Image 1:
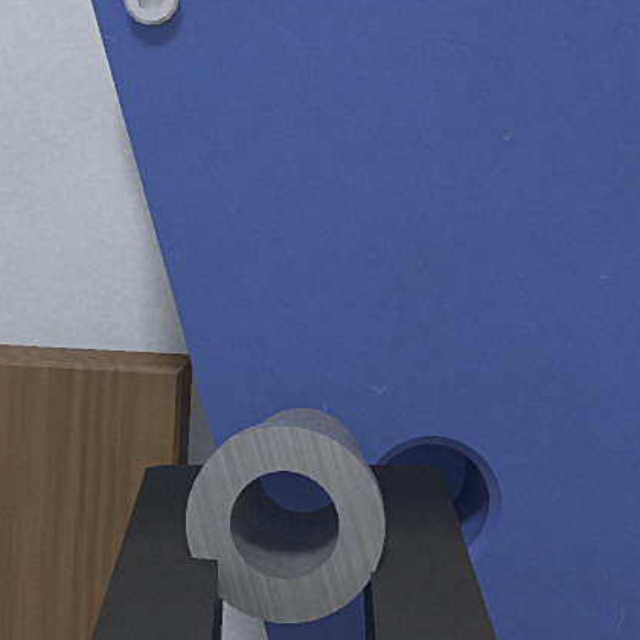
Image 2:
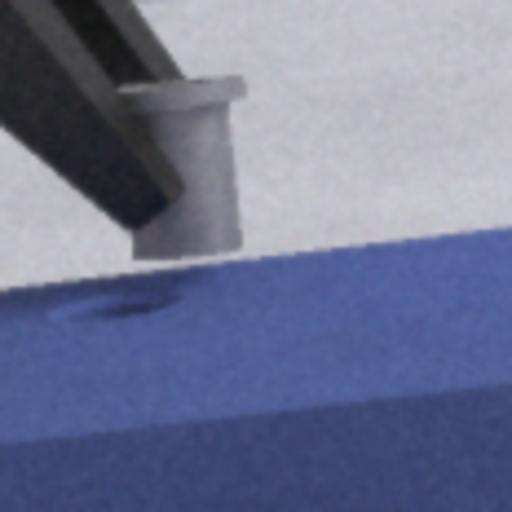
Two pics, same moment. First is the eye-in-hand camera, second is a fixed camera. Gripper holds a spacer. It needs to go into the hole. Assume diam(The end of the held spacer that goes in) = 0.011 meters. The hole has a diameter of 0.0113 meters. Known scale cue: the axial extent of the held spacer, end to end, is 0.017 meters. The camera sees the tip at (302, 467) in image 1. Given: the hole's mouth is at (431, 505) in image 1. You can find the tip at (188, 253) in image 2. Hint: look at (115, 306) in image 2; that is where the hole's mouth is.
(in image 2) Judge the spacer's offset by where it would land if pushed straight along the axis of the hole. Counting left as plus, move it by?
8 mm
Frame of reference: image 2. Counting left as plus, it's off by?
-8 mm
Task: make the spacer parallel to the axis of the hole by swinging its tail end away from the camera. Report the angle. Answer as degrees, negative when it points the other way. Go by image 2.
-5
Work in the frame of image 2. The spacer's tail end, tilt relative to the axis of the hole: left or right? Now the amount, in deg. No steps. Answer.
1 degree right
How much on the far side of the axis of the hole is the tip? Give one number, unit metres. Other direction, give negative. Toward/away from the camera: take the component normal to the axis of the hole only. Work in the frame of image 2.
0.010
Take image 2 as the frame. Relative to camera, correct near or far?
Near
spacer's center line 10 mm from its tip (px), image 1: (292, 498)
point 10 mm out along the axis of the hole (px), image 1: (448, 539)
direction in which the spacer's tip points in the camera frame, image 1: [0.09, -0.05, 0.99]
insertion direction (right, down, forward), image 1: [0.00, -0.05, 1.00]
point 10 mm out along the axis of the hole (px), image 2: (102, 206)
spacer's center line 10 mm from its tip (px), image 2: (177, 154)
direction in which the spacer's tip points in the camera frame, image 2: [0.11, 0.99, 0.10]
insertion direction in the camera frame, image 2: [0.14, 0.97, 0.18]
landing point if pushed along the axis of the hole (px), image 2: (191, 278)
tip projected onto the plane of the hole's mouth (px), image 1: (302, 461)
